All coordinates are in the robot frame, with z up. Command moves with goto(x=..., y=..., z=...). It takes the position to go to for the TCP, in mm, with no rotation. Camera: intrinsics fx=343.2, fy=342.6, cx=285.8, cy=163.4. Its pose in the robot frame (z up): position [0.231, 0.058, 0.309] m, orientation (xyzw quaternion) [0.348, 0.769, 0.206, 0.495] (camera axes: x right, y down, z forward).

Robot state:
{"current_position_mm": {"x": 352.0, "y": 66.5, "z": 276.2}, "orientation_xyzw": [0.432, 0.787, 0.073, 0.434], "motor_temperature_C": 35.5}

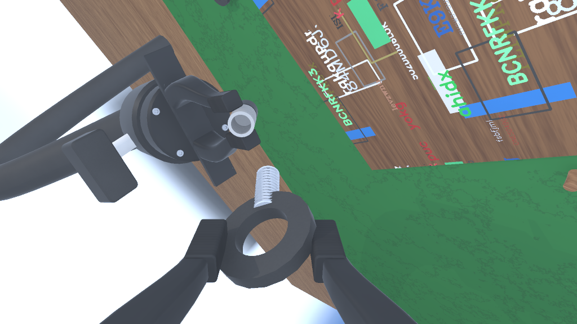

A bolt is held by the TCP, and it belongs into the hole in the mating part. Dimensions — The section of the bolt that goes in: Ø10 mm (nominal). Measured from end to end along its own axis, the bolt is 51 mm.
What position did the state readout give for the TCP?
{"x": 352.0, "y": 66.5, "z": 276.2}

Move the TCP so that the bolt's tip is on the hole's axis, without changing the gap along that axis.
goto(x=349.2, y=48.9, z=281.1)

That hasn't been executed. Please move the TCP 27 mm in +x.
goto(x=379.0, y=66.5, z=276.2)
